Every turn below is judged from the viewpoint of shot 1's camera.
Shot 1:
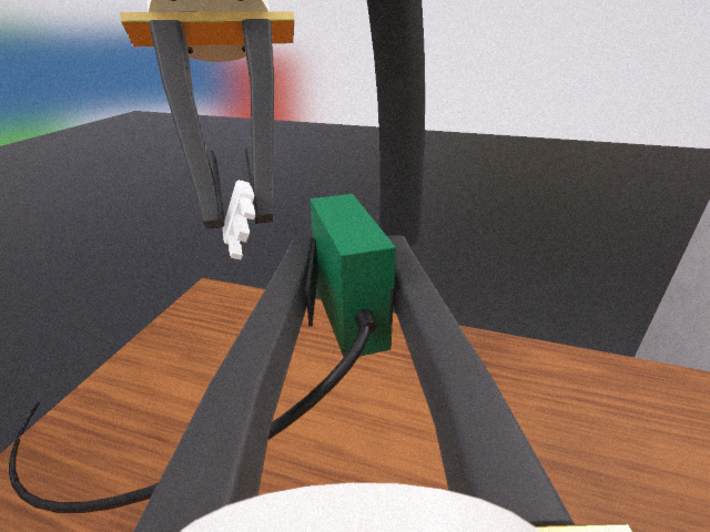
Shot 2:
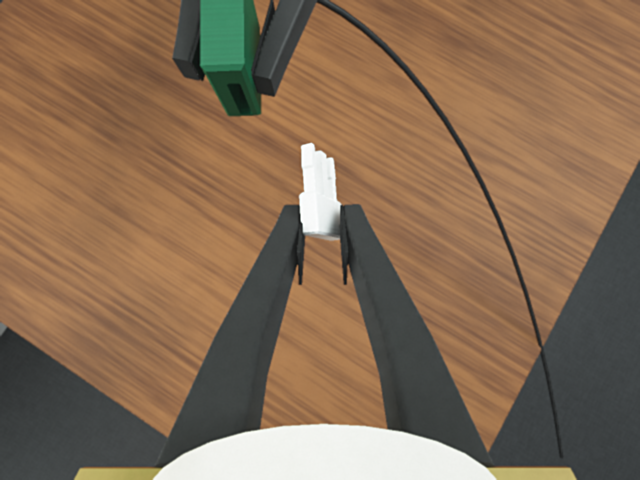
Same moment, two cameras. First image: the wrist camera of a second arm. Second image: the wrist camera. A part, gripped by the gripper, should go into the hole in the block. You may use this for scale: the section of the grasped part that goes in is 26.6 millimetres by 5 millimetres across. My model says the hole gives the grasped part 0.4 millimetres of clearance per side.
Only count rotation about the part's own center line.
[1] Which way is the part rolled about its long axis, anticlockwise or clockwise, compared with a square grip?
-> Clockwise
